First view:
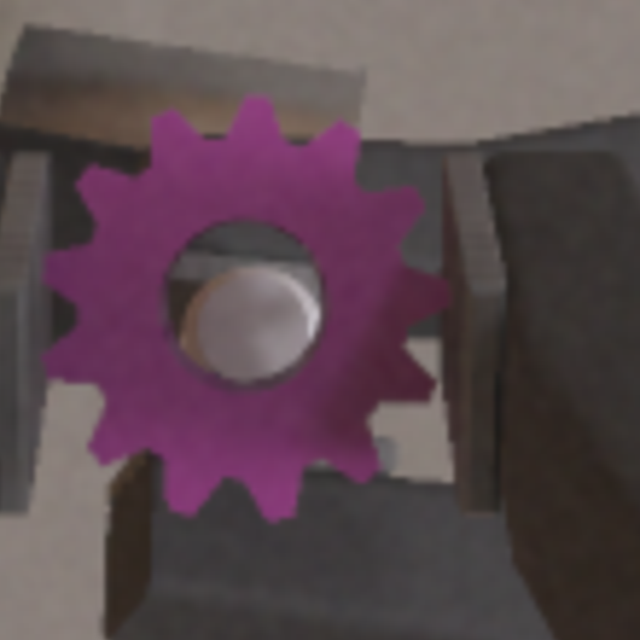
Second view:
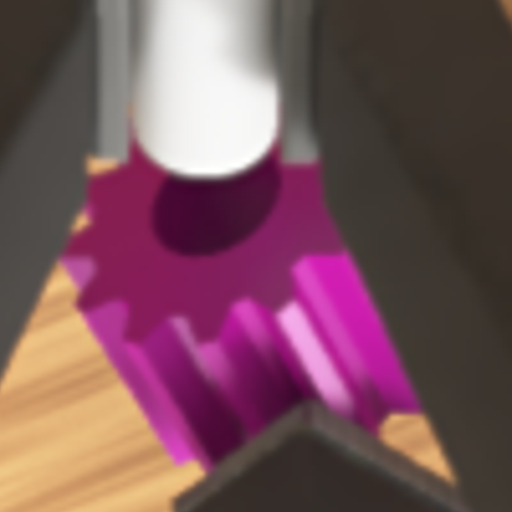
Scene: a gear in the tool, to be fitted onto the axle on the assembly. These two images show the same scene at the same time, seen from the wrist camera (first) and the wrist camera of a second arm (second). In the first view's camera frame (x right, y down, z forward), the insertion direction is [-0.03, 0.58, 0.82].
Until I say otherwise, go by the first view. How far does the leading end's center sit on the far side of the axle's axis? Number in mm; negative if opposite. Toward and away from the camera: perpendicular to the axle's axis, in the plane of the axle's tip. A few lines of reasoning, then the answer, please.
The first view: leading end at (244, 300), axle at (253, 329)
The second view: leading end at (215, 197), axle at (204, 132)
Let g be the gap along the axis, d the offset away from the first view's camera, and s the offset to the right in the first view
s ≈ -0.7 mm
In the first view it looks 1.8 mm out along the axis: 0.35 g + 0.94 d + 0.01 s = 1.8
In the second view it looks 4.5 mm out along the axis: 0.7 g + 0.03 d + 0.71 s = 4.5
Solving: g = 7.2 mm, d = -0.7 mm
Answer: -0.7
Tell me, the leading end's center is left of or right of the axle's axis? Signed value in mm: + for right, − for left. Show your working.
Leading end at (244, 300), axle at (253, 329)
Gap along the axis ≈ 7.1 mm
Pushed straight on, it lands at (242, 340)
Its miss has a component of 10.6 px left
Scale that way ≈ 14.76 px/mm
Offset = 10.6 / 14.76 = 0.7 mm
Answer: -0.7
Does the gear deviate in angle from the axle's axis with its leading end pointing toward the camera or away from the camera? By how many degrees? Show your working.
Leading end at (244, 300)
10 mm back along its center line: (244, 303)
If it were straight, that would be at (246, 241)
The difference has a component of 57.7 px toward the camera
At about 15.43 px/mm, that's 57.7 / 15.43 = 3.7 mm
Its back end leans asin(3.7 / 10) = 22° that way, so its leading end points away from the camera
Answer: away, 22°
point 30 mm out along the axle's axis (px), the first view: (263, 142)
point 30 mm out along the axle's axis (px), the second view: (204, 422)
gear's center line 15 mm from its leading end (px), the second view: (290, 330)
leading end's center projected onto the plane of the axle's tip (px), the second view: (215, 124)
